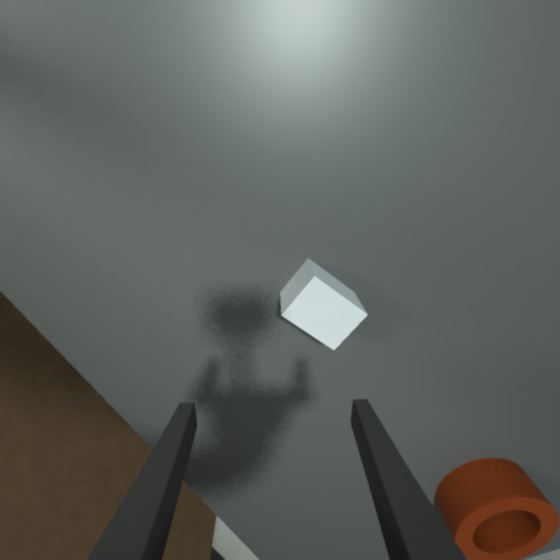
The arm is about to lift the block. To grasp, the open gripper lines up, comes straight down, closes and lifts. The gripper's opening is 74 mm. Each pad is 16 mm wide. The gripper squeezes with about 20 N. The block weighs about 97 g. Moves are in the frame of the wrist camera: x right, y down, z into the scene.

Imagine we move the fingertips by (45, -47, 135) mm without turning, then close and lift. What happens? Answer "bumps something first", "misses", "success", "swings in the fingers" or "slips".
bumps something first
